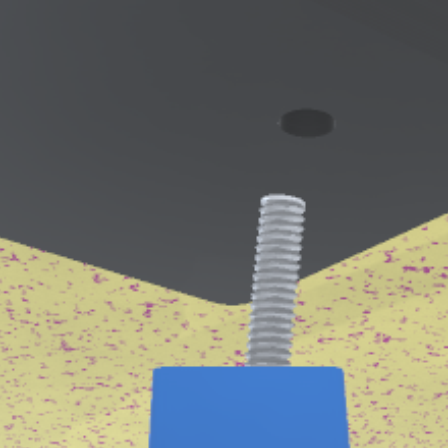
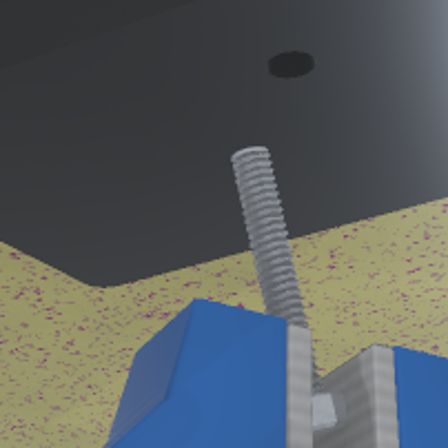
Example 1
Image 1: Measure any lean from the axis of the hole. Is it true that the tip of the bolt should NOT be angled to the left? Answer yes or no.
no

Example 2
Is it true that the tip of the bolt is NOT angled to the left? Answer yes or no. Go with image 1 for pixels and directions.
yes

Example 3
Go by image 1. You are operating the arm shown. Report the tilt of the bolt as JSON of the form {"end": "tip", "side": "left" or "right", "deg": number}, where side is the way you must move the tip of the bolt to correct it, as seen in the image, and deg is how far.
{"end": "tip", "side": "left", "deg": 4}

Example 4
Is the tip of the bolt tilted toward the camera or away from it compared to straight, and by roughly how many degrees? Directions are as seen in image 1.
Toward the camera, 10°

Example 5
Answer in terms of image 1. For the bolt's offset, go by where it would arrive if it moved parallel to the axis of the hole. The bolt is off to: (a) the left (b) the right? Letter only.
a

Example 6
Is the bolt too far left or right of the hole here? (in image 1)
left

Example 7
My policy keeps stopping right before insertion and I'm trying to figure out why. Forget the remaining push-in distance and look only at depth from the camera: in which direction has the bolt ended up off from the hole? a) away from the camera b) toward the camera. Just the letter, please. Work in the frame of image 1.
b

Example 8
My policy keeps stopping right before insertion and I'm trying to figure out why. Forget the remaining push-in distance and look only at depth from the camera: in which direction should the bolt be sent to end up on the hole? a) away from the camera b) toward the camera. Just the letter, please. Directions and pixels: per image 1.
a
